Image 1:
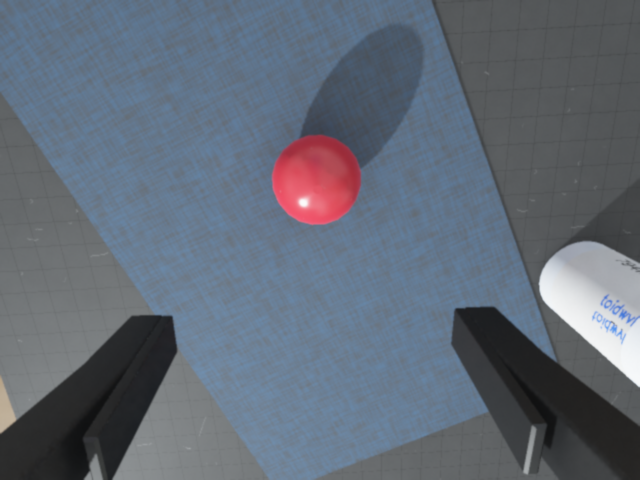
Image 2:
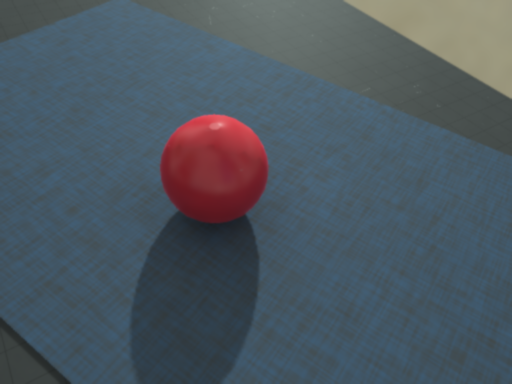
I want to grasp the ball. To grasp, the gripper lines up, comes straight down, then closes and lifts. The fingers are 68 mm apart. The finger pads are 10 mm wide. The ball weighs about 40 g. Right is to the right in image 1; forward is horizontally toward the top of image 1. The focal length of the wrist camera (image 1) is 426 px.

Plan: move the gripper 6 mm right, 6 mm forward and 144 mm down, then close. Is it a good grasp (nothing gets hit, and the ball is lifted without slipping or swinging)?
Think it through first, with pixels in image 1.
Open fingertips: (260, 186) and (382, 183)
Their height above the table: 30 mm
Way in: clear.
The fingers overlap it by 20 mm from their tips.
Width at the pads: 48 mm
Once gripped, the pads press on it about 10° from head-on.
Weight: about 40 g
Center of mass: (316, 180), 2 mm horizontally from the middle of where it's gripped
The pads can hold that.
Answer: Yes.

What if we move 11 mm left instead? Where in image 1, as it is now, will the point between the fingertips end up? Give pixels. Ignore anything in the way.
(270, 330)

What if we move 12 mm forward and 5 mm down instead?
(314, 275)

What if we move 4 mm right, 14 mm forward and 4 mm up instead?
(330, 282)
